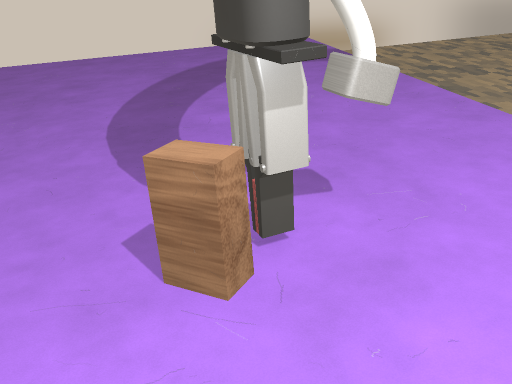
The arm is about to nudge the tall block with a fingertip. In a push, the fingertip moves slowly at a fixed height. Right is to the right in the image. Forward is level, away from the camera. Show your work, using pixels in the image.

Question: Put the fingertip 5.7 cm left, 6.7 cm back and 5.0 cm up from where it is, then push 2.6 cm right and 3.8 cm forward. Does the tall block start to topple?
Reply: Center of mass: (201, 218)
Path: (148, 209) to (209, 175)
The push is 5.8 cm up, and the edge of the base is 1.4 cm past the center of mass.
Tipping takes table friction over about 0.2, and most tables have more.
Answer: Yes.
